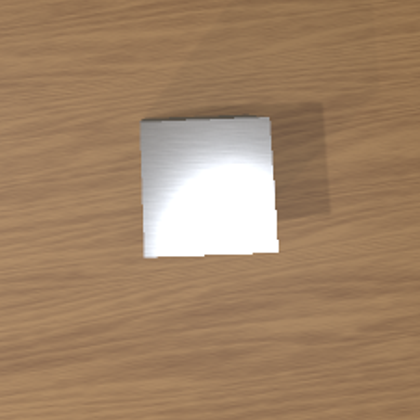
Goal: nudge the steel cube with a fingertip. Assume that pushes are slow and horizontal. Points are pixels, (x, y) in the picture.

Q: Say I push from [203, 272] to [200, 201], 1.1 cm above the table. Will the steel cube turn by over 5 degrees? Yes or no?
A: No
